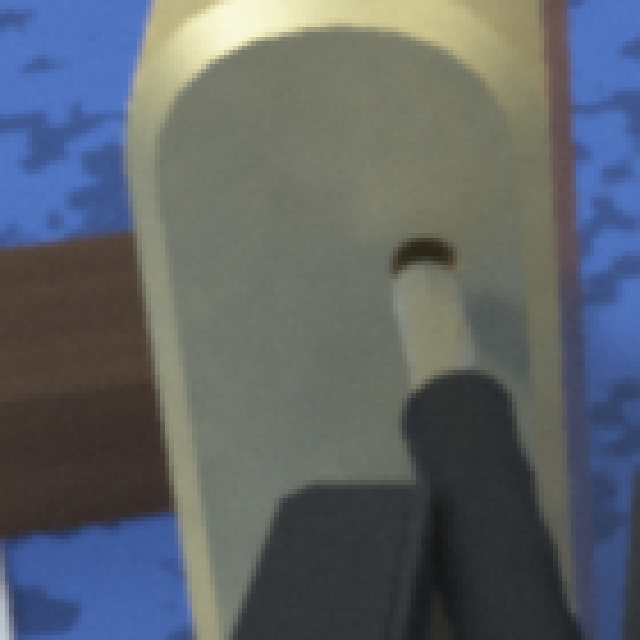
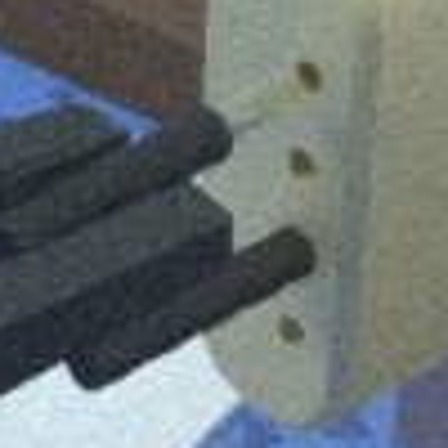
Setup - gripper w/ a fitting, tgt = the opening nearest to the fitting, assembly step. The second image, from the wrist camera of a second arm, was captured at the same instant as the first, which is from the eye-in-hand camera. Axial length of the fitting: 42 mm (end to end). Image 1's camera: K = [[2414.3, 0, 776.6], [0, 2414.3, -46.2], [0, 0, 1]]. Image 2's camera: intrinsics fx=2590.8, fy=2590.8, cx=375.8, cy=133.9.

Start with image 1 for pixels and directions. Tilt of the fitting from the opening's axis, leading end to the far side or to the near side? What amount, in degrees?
4 degrees to the far side
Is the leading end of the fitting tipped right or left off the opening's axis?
Left
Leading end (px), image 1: (423, 288)
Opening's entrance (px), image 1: (424, 265)
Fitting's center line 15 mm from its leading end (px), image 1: (462, 437)
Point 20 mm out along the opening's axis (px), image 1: (419, 493)
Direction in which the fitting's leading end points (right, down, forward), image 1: [-0.26, -0.38, 0.89]
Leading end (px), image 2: (291, 86)
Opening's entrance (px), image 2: (308, 78)
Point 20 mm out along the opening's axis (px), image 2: (156, 151)
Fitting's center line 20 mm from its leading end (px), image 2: (163, 160)
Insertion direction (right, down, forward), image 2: [0.68, -0.35, 0.64]
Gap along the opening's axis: 0.0022 m
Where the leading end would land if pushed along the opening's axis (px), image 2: (307, 78)
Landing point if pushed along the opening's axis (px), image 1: (424, 265)
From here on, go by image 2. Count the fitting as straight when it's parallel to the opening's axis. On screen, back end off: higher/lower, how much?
Lower, 3°
